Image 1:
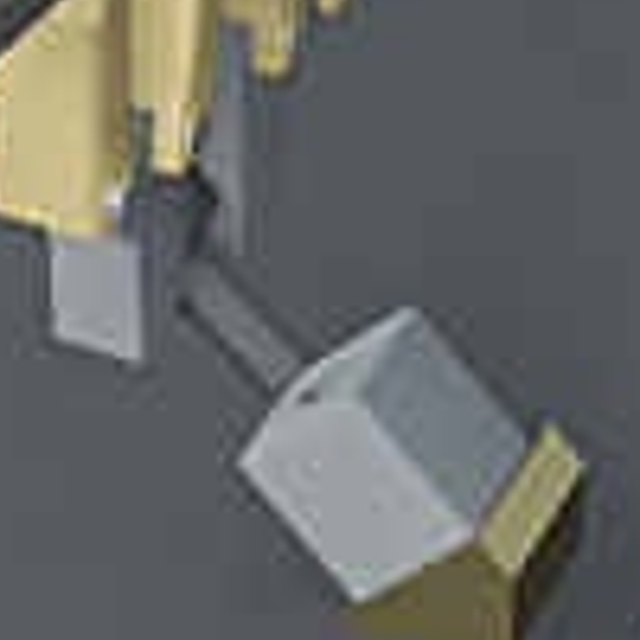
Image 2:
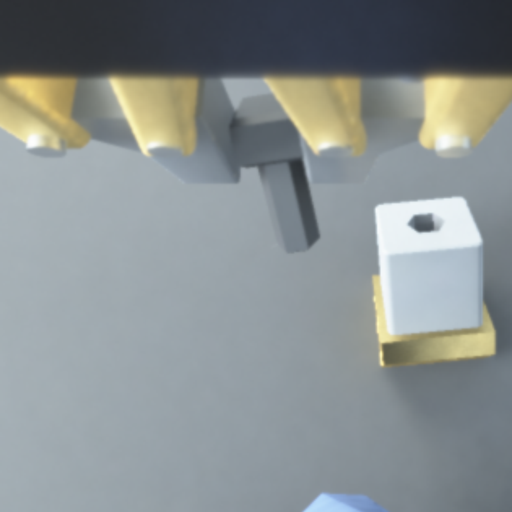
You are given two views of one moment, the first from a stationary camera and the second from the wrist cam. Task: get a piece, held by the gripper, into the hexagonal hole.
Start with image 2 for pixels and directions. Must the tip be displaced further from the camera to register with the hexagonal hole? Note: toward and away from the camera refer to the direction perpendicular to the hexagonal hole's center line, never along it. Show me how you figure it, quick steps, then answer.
Image 2: tip at (299, 241), hexagonal hole at (426, 222)
Image 1: tip at (291, 372), hexagonal hole at (324, 383)
Let g be the gap along the axis, d the offset away from image 2's camera, and s the offset to the right in image 2
s ≈ -24.4 mm
In image 2 it looks -2.8 mm out along the axis: 0.84 g + 0.53 d + 0.06 s = -2.8
In image 1 it looks -1.9 mm across the axis (right is positive): -0.77 d + 0.63 s = -1.9
Solving: g = 9.4 mm, d = -17.5 mm
Final answer: Yes
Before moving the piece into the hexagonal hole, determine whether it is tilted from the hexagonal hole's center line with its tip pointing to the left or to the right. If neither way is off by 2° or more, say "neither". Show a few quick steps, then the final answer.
Tip at (299, 241)
20 mm back along its center line: (274, 140)
If it were straight, that would be at (284, 138)
The difference has a component of 10.4 px to the left
At about 6.12 px/mm, that's 10.4 / 6.12 = 1.7 mm
Its tail end leans asin(1.7 / 20) = 5° that way, so its tip points to the right
Final answer: Right
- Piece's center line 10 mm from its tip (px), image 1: (227, 304)
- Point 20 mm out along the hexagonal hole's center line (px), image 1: (208, 246)
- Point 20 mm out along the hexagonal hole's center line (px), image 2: (422, 134)
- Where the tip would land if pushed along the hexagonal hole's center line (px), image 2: (305, 285)
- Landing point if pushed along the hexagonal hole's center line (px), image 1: (349, 439)
